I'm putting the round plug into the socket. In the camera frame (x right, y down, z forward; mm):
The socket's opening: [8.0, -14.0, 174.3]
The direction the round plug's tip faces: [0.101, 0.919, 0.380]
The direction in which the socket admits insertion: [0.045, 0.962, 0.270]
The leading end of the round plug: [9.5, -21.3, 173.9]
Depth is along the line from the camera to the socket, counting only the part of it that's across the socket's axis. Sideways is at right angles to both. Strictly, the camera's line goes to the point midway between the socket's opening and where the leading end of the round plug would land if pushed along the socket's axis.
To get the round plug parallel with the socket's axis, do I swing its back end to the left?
no
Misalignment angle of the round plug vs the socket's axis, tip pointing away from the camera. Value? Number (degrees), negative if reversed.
7
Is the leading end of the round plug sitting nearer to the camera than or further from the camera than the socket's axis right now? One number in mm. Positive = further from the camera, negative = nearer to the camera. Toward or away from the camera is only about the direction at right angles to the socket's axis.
2
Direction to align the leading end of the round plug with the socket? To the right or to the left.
left
